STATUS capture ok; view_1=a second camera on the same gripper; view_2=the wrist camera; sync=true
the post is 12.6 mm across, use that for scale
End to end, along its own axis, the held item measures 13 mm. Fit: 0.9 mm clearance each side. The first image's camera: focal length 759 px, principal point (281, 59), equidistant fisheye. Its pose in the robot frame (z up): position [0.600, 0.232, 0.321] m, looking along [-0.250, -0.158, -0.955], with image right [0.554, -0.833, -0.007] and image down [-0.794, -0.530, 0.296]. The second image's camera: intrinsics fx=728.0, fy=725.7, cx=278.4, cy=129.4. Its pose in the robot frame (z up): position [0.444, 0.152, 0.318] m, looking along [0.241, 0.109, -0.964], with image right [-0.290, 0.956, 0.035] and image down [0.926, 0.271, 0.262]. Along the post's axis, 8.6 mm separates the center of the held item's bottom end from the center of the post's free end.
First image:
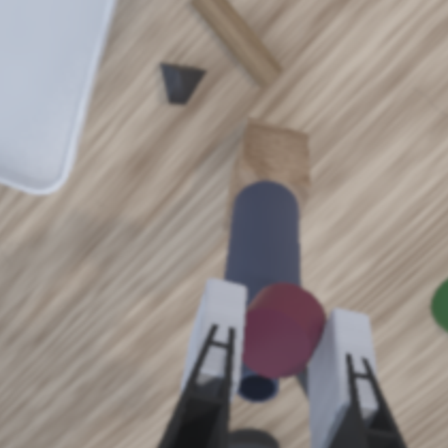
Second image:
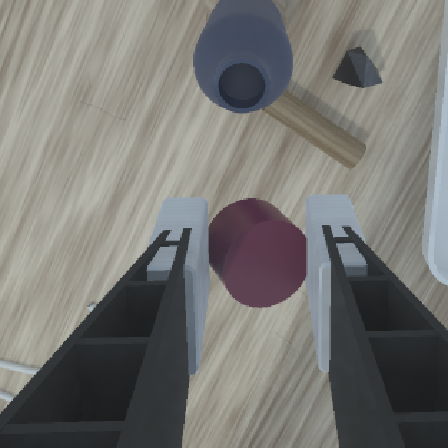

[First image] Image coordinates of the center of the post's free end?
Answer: (256, 387)
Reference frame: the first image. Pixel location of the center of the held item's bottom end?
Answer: (289, 316)
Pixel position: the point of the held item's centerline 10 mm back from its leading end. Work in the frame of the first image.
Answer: (275, 337)
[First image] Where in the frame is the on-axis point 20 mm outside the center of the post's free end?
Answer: (254, 438)
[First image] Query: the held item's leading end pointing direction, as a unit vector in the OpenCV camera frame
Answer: [0.33, -0.18, 0.93]
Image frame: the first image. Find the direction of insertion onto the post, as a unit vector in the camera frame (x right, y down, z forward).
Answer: [0.01, -0.30, 0.96]
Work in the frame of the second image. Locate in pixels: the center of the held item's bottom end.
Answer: (246, 239)
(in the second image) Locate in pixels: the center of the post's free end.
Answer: (241, 86)
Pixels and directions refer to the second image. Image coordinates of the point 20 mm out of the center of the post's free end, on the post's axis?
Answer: (240, 107)
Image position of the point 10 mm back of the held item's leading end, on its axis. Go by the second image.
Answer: (261, 257)
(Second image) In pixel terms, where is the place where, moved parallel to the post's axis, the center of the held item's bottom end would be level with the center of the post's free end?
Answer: (246, 224)
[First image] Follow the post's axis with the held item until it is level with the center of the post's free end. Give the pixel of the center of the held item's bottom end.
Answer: (289, 297)
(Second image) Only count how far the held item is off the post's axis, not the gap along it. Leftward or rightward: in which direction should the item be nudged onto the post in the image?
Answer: Leftward
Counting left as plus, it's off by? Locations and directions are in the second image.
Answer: -2.1 mm
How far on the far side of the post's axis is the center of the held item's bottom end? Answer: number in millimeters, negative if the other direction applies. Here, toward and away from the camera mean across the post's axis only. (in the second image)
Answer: 32.6
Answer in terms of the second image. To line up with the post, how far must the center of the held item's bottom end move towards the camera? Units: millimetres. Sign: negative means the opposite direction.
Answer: 32.6
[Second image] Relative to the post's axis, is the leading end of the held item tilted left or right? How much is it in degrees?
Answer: left, 20°
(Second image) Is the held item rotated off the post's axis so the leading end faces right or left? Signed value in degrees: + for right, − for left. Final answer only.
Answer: -20
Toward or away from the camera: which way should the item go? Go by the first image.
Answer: Away from the camera
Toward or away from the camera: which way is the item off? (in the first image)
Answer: Toward the camera
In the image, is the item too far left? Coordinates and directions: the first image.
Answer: No
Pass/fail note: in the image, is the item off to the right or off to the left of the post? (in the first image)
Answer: Off to the right
